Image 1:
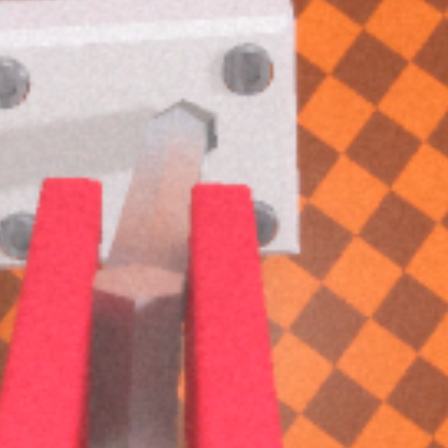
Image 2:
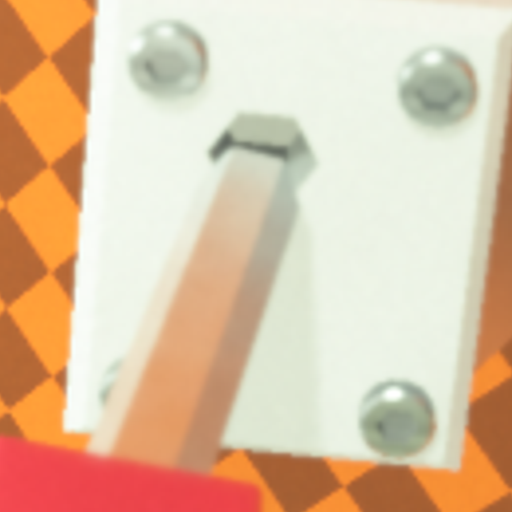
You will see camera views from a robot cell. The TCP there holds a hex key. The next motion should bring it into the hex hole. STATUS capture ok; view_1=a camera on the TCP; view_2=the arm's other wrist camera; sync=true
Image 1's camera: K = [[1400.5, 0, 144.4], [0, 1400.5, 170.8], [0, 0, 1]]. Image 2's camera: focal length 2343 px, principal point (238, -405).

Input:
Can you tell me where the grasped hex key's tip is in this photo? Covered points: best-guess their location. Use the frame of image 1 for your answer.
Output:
(176, 138)

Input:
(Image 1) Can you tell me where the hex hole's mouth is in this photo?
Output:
(184, 132)

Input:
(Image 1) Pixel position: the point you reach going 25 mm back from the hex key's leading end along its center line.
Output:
(163, 202)

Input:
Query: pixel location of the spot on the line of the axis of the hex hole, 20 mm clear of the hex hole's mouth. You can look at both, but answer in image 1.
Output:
(186, 209)

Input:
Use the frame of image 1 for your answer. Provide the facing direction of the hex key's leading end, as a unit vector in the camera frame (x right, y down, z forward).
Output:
[0.07, -0.27, 0.96]

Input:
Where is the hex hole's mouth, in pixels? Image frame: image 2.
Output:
(262, 158)

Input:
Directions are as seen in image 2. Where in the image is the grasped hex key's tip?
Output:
(251, 188)

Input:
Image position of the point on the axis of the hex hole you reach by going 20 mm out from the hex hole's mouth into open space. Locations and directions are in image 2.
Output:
(255, 307)

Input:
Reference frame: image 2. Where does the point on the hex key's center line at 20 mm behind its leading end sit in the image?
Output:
(191, 349)

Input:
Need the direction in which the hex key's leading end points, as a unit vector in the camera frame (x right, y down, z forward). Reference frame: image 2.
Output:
[0.20, -0.28, 0.94]

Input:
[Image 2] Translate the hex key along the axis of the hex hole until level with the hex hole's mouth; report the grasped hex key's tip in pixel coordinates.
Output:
(253, 168)

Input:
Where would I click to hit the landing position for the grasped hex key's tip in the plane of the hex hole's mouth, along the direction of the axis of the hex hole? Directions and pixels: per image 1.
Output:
(176, 127)

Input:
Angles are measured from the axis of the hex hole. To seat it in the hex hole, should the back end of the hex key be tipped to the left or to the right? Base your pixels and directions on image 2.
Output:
right

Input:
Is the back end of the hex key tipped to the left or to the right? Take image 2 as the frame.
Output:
left

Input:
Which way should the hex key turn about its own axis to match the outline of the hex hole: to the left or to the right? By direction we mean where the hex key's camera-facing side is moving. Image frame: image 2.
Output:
left

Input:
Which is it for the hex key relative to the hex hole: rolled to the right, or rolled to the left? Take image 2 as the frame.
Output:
right

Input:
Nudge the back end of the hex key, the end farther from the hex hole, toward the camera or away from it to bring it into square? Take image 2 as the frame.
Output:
Toward the camera

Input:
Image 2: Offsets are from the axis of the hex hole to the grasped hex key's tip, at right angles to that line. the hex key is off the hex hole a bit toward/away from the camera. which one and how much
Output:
away, 0.9 mm

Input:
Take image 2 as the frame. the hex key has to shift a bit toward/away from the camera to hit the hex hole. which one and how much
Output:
toward, 0.9 mm
